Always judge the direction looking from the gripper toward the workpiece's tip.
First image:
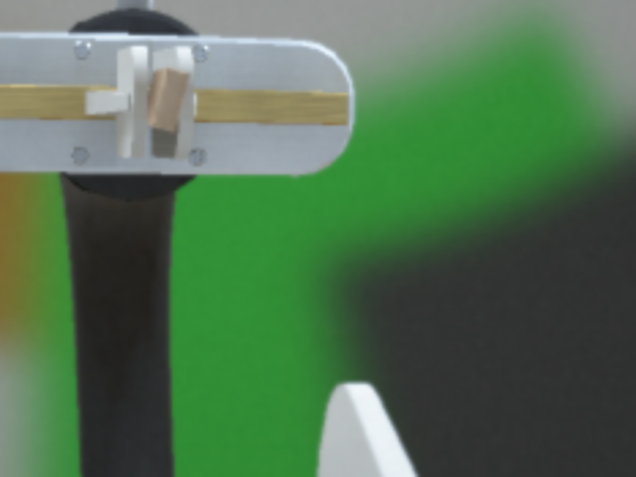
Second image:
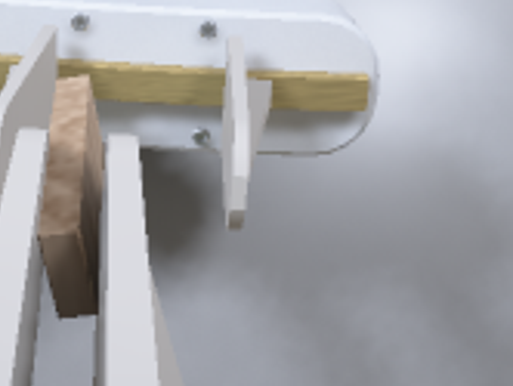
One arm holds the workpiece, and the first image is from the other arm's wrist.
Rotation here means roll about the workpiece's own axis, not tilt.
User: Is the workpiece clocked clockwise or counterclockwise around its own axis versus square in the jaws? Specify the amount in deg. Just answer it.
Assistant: counterclockwise, 13°
